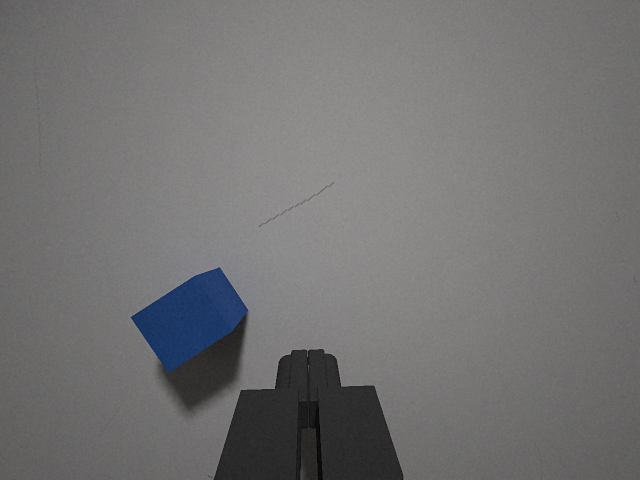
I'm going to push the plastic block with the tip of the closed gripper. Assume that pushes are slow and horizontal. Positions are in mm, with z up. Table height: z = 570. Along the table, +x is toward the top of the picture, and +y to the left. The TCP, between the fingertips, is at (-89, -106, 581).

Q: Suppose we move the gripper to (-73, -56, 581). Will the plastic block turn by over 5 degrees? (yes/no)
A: yes
